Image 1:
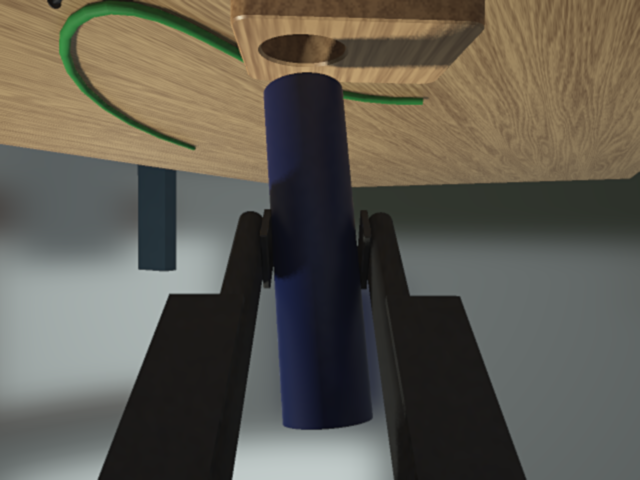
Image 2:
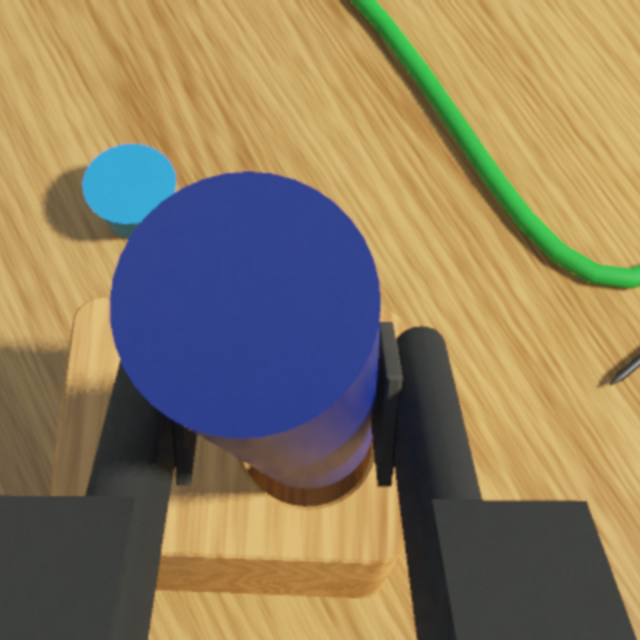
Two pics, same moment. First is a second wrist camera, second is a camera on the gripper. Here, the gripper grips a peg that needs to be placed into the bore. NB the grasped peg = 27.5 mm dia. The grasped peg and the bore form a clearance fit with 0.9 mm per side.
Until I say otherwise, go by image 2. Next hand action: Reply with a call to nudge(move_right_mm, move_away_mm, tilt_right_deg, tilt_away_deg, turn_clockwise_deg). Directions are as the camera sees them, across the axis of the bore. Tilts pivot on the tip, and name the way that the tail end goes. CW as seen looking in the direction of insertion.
nudge(0.1, 0.5, 4, 13, 0)
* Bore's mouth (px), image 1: (303, 52)
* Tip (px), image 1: (303, 93)
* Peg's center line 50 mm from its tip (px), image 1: (313, 234)
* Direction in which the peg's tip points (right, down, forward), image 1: [-0.08, -0.98, 0.19]
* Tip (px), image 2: (307, 422)
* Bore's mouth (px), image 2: (306, 441)
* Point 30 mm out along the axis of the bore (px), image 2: (310, 393)
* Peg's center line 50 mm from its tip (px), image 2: (288, 386)
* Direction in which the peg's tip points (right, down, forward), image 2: [0.07, 0.15, 0.99]
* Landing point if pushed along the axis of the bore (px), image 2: (306, 443)
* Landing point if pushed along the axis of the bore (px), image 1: (303, 51)
